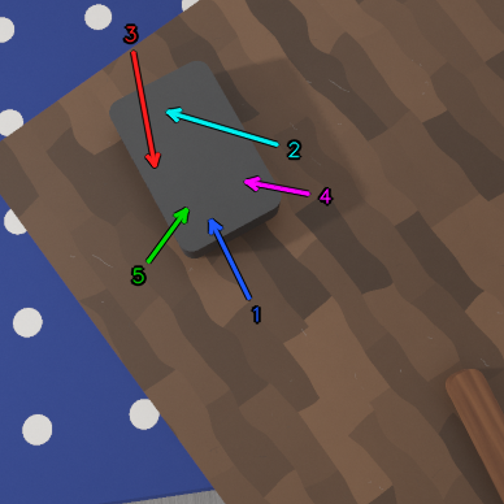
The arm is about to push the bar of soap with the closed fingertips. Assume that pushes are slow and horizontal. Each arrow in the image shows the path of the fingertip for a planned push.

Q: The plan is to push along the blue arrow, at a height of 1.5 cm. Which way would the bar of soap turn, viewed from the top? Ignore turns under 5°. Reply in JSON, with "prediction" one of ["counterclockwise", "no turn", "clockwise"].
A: {"prediction": "no turn"}
